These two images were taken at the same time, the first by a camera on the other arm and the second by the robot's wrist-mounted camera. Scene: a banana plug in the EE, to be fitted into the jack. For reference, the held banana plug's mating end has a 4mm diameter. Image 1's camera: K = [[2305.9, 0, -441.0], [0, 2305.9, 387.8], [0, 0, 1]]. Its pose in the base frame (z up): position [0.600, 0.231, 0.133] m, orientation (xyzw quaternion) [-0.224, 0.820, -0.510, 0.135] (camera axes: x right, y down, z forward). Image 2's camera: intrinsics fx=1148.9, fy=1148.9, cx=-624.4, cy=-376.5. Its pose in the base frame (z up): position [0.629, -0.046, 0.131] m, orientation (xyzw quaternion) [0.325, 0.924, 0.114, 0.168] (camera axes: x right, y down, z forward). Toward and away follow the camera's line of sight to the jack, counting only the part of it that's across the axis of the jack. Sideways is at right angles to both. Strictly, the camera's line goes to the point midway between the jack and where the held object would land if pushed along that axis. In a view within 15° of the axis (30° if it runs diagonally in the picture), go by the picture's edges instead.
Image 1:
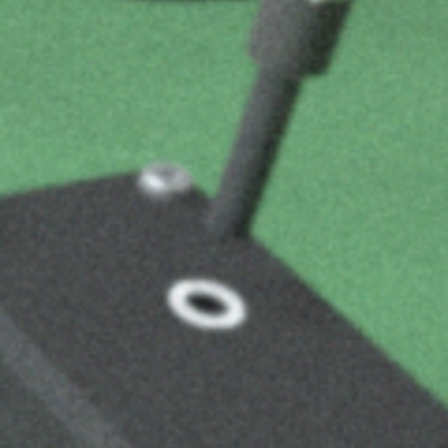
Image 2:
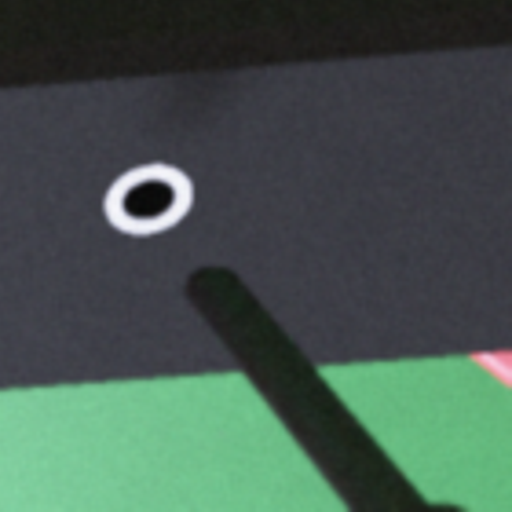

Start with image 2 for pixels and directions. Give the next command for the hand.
It's lined up and straight, so push it straight in.
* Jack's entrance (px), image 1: (206, 304)
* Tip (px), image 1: (226, 232)
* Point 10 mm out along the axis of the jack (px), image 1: (238, 212)
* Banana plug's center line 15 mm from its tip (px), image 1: (277, 87)
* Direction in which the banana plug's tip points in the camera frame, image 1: [-0.10, 0.77, 0.62]
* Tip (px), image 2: (206, 281)
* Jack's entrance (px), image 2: (148, 199)
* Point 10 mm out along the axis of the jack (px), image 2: (237, 309)
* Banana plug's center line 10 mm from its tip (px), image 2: (312, 413)
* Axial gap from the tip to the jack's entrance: 0.0076 m
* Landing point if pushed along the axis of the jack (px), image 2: (141, 200)
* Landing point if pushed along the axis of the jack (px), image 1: (202, 301)
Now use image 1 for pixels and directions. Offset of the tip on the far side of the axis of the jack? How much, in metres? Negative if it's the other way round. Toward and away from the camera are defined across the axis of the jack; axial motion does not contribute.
0.0004
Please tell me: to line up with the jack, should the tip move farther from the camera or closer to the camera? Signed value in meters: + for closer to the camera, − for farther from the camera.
0.0004
